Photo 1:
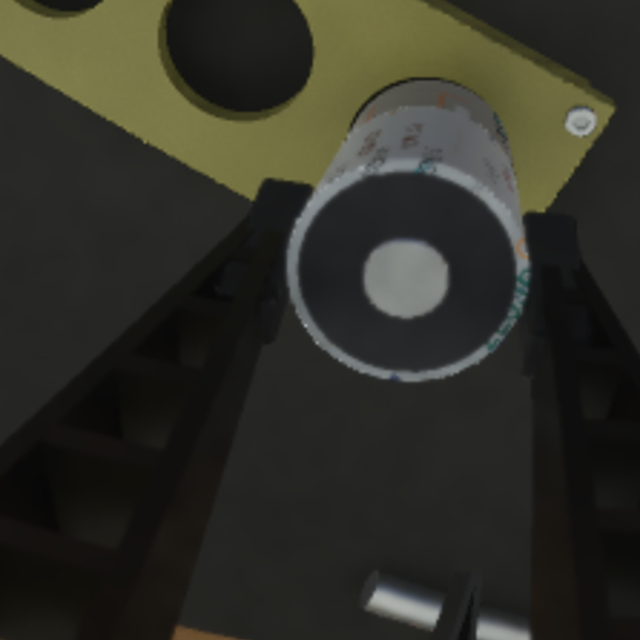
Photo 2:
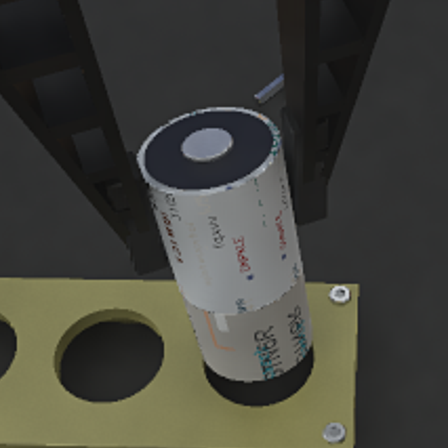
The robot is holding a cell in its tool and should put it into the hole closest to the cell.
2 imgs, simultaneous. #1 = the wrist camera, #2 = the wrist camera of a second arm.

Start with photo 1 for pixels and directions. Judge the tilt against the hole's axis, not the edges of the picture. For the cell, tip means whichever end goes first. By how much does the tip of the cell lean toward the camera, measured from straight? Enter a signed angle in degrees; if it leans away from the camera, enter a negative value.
-11.2°
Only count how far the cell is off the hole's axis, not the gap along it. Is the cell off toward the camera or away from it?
toward
